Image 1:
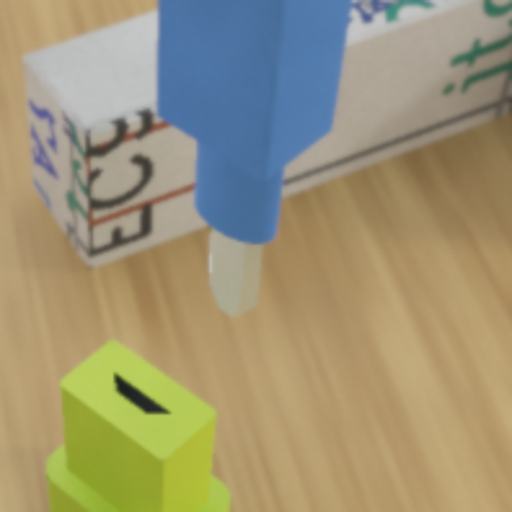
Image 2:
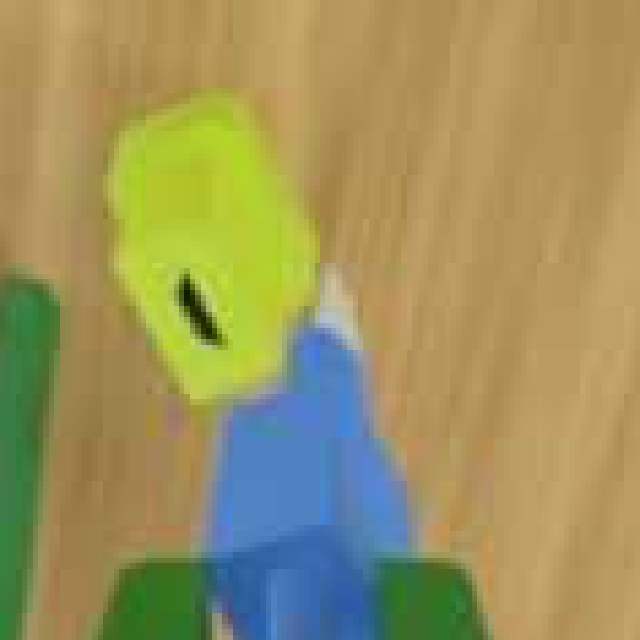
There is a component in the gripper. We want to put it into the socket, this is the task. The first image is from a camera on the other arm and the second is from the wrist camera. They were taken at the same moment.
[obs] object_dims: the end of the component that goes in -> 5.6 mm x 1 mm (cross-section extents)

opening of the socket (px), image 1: (136, 397)
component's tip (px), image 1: (226, 310)
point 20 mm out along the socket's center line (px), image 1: (137, 239)
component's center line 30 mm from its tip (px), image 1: (249, 46)
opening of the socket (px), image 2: (197, 313)
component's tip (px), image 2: (338, 286)
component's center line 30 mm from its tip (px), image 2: (315, 530)
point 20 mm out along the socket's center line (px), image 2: (172, 452)
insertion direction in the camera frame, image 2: [0.04, -0.37, 0.93]
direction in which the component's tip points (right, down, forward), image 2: [0.06, -0.41, 0.91]
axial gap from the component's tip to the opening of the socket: 3.5 mm
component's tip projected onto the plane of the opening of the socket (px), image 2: (339, 265)
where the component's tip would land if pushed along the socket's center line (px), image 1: (224, 336)
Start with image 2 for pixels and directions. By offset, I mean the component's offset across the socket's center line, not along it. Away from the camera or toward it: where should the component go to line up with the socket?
Away from it
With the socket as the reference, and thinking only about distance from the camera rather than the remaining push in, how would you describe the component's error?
Closer to the camera than the target
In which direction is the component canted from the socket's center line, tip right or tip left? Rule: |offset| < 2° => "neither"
neither
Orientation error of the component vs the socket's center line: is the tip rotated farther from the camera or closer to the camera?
closer
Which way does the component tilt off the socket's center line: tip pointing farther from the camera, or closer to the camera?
closer
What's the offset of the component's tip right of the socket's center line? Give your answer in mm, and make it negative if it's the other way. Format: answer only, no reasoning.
9.6
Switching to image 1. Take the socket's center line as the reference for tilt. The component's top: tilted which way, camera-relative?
Toward the camera.
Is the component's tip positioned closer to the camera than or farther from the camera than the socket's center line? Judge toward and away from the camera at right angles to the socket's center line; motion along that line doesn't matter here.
farther
